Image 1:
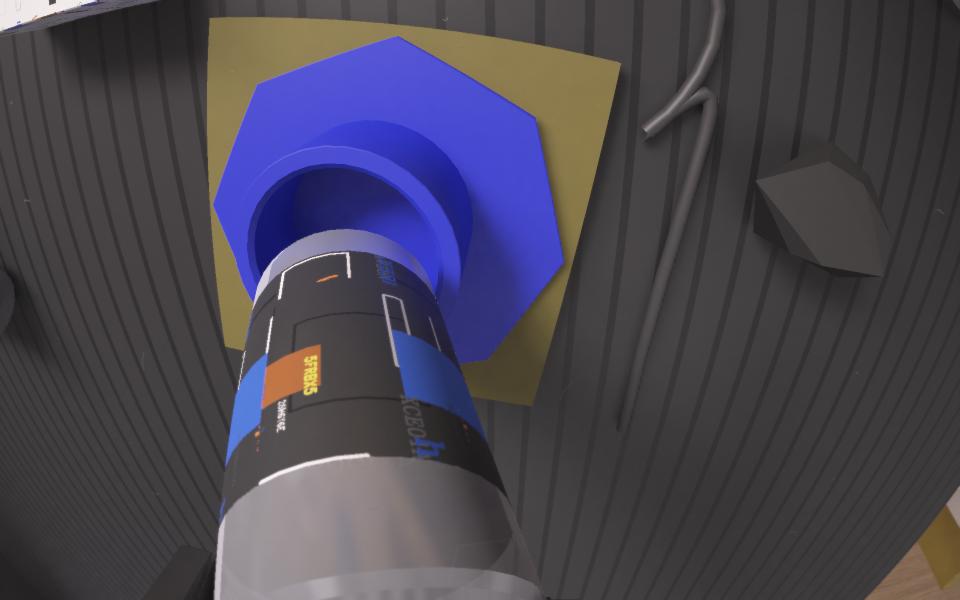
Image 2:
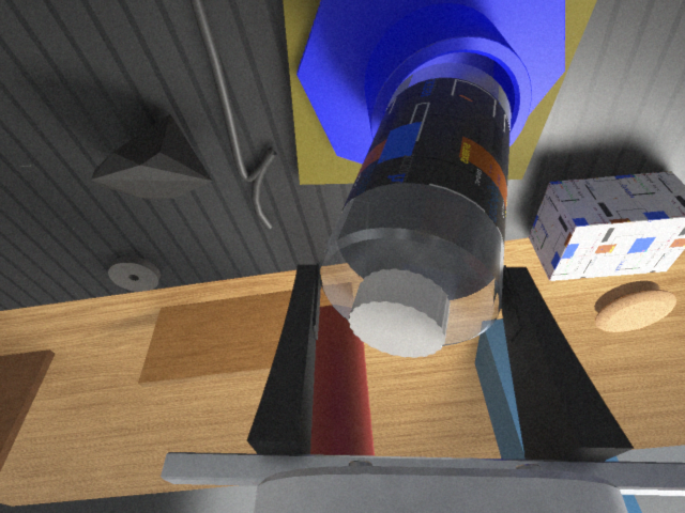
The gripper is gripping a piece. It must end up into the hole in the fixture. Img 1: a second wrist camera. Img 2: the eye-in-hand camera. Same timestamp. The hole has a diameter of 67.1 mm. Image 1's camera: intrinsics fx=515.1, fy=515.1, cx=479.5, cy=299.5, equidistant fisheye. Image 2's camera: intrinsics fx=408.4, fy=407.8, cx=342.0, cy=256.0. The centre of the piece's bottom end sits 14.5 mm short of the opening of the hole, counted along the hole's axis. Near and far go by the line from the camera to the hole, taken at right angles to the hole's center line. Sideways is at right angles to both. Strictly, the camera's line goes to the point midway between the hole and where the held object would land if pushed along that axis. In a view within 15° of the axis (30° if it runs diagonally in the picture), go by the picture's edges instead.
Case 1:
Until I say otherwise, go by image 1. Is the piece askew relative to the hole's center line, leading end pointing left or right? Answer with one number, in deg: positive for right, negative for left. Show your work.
Leading end at (344, 310)
50 mm back along its center line: (353, 421)
If it were straight, that would be at (286, 415)
The difference has a component of 59.3 px right
At about 4.1 px/mm, that's 59.3 / 4.1 = 14.5 mm
Its back end leans asin(14.5 / 50) = 17° that way, so its leading end points left
Final answer: -17
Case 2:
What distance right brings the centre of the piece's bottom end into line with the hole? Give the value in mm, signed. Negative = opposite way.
-9.1
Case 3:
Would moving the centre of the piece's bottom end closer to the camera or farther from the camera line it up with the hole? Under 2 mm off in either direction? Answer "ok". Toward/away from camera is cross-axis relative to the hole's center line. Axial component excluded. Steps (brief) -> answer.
Image 1: leading end at (344, 310), hole at (339, 265)
Image 2: leading end at (446, 121), hole at (449, 120)
Let g be the gap along the axis, d the offset away from image 1's camera, and s the offset to the right in image 1
s ≈ 9.1 mm
In image 1 it looks 10.8 mm out along the axis: 0.54 g + 0.84 d - 0.04 s = 10.8
In image 2 it looks 0.0 mm out along the axis: 0.56 g - 0.45 d - 0.69 s = 0.0
Solving: g = 14.4 mm, d = 4.0 mm
Final answer: closer
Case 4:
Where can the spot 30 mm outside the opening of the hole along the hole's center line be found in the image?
(308, 311)
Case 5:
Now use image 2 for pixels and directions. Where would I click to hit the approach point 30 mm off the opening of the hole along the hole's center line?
(463, 153)
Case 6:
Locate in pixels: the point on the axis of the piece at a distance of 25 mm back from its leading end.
(439, 150)
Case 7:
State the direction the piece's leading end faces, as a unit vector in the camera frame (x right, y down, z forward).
[0.29, -0.72, 0.63]
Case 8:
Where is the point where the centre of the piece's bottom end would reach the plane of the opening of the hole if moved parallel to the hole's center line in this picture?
(440, 106)
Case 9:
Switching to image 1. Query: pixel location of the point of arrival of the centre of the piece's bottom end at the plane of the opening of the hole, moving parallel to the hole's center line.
(357, 288)
